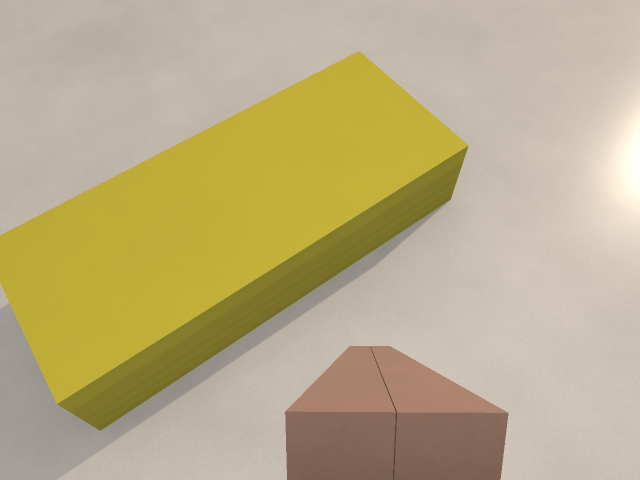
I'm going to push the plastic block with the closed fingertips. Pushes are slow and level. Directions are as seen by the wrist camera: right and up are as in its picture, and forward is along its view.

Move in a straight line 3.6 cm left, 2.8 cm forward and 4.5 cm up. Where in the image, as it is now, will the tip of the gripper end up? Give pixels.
(238, 196)

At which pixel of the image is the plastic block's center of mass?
(244, 219)

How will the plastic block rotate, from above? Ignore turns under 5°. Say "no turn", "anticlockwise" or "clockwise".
no turn
